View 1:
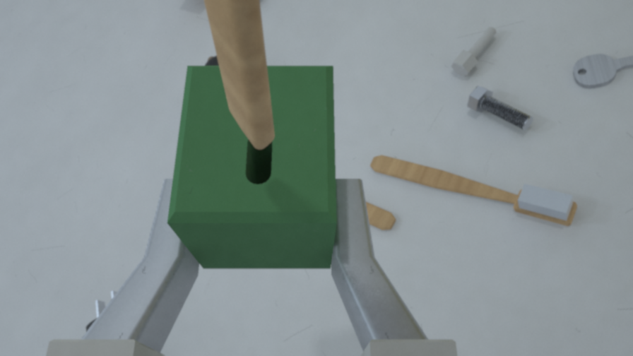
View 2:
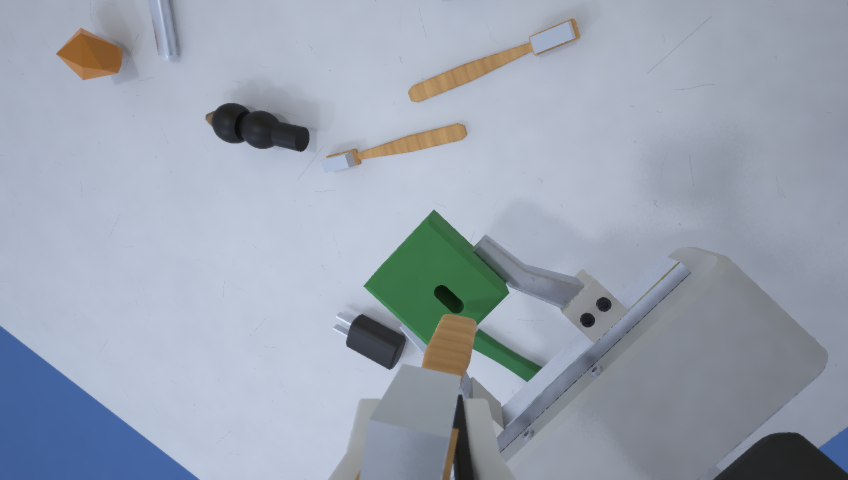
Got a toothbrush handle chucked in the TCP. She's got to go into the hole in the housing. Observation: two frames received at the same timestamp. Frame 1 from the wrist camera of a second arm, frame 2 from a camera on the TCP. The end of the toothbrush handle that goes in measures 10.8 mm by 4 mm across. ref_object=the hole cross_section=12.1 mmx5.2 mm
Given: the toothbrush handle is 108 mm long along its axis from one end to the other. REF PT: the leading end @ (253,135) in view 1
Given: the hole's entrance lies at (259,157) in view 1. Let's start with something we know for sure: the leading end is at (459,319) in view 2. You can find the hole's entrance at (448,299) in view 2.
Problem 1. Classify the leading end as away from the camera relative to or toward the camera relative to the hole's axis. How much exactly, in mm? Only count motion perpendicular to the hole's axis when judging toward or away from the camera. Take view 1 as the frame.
4.4 mm toward
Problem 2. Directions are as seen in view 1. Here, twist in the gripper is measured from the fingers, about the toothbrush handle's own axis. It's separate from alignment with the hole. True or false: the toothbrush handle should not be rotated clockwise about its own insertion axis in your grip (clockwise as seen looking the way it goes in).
True
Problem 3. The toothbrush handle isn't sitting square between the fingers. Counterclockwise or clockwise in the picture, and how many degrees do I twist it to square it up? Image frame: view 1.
Counterclockwise, 10°
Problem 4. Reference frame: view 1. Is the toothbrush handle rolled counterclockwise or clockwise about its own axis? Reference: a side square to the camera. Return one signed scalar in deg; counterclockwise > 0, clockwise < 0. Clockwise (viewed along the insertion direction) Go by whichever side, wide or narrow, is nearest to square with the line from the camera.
22
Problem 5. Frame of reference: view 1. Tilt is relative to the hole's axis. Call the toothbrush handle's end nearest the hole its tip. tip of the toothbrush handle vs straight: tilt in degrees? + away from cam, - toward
-5°
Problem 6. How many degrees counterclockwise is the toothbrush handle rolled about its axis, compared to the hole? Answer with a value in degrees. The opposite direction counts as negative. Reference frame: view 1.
34
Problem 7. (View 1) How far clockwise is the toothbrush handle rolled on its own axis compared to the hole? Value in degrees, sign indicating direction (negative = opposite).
-34
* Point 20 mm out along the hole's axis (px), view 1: (247,102)
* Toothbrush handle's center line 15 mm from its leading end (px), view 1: (243,74)
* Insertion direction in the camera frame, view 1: [0.00, 0.41, 0.91]
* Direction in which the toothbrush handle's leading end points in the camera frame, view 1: [0.00, 0.50, 0.87]
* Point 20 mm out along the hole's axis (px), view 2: (447,315)
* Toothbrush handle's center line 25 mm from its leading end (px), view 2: (452,340)
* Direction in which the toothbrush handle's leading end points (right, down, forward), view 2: [0.13, -0.06, 0.99]
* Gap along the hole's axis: 16.6 mm
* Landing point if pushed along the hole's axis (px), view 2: (460,306)
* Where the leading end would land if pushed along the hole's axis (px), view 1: (262,176)
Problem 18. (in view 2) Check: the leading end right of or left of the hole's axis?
Right
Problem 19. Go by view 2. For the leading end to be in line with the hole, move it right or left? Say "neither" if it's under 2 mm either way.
Left
